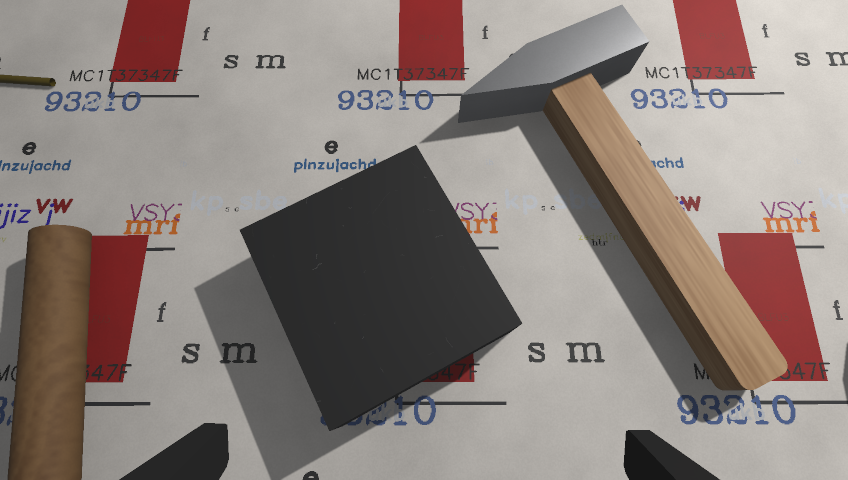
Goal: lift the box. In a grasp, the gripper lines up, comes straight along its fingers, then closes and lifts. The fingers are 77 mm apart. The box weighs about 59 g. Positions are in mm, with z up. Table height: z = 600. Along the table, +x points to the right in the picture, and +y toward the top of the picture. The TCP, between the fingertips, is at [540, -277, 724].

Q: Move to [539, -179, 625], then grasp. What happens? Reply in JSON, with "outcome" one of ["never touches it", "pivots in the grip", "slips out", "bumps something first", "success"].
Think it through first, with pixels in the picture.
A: Open fingertips: [338, 185] and [510, 187]
Their height above the table: 25 mm
Way in: a finger hits the box at [328, 193].
Answer: {"outcome": "bumps something first"}

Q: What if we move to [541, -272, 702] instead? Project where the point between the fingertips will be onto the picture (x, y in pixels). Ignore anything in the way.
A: [429, 412]

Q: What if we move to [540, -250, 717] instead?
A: [425, 312]

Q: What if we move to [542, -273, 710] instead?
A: [434, 416]

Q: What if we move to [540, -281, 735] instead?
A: [425, 474]

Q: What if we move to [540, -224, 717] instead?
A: [425, 205]
